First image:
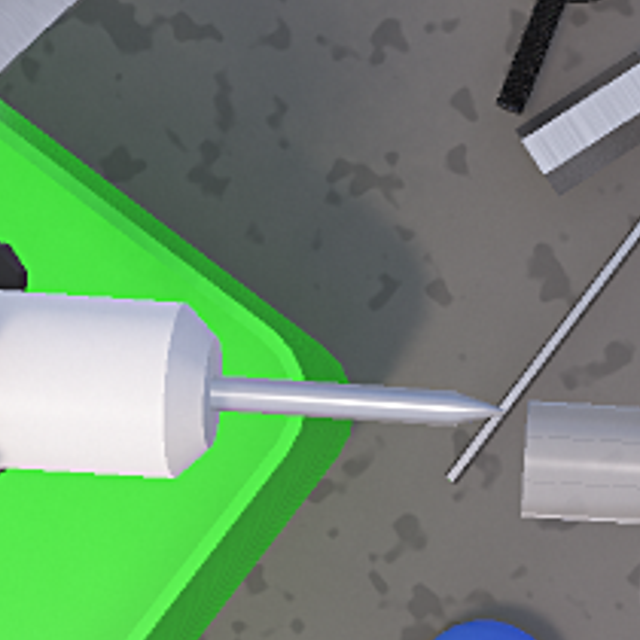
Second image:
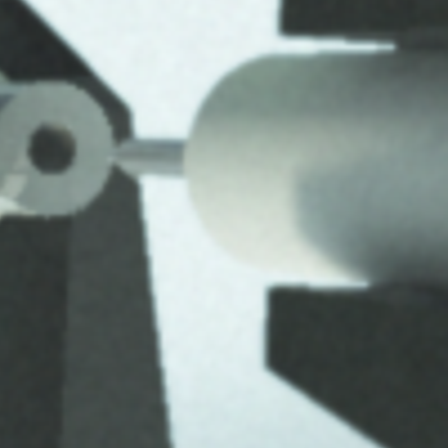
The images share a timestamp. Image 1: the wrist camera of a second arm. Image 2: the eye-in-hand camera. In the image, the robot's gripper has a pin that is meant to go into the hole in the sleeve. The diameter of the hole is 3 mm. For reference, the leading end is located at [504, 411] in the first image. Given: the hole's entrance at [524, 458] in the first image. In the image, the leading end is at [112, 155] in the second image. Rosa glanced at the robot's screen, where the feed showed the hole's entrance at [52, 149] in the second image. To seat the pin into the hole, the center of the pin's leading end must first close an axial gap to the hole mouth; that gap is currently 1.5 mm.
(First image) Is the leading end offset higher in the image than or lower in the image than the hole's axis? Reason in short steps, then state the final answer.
Leading end at [504, 411], hole at [524, 458]
Gap along the axis ≈ 1.5 mm
Pushed straight in, it lands at [527, 413]
Its miss has a component of 45.4 px up in the image
Scale that way ≈ 15.65 px/mm
Offset = 45.4 / 15.65 = 2.9 mm
=> Higher
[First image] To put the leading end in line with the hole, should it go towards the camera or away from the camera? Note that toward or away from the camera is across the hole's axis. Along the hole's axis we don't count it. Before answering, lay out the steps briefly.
The first image: leading end at [504, 411], hole at [524, 458]
The second image: leading end at [112, 155], hole at [52, 149]
Let g be the gap along the axis, d the offset away from the first image's camera, and s the offset downward in the first image
s ≈ -2.9 mm
In the first image it looks 1.5 mm out along the axis: 1.0 g - 0.01 d = 1.5
In the second image it looks 0.2 mm across the axis (down is positive): -0.99 d + 0.15 s = 0.2
Solving: g = 1.5 mm, d = -0.6 mm
=> Away
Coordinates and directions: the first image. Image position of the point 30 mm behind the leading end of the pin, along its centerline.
[21, 380]
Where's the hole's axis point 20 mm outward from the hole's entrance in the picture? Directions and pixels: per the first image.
[207, 439]
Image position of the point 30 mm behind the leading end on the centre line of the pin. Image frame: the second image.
[382, 166]
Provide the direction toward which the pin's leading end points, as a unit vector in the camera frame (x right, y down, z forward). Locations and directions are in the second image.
[-0.49, -0.01, 0.87]
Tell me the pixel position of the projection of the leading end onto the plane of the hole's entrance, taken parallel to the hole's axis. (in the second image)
[101, 154]
